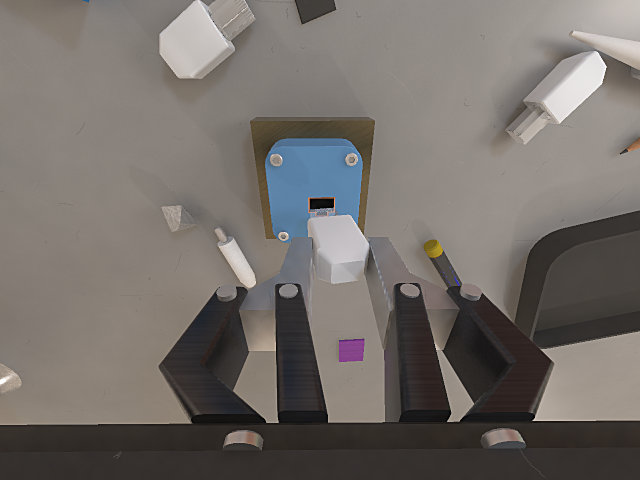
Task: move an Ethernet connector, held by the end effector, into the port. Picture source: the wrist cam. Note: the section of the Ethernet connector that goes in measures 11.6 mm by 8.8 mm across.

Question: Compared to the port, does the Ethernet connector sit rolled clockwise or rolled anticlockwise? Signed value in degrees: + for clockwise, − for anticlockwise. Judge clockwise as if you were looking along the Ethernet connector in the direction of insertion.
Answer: 0

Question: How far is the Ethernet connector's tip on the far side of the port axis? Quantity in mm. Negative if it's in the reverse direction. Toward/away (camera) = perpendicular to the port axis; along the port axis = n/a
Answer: 0.8
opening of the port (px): (321, 205)
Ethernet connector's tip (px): (322, 214)
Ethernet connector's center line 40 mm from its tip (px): (345, 267)
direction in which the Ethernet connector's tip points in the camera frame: [-0.19, -0.53, 0.83]
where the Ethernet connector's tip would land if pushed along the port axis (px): (321, 206)
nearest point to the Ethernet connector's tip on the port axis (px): (322, 213)
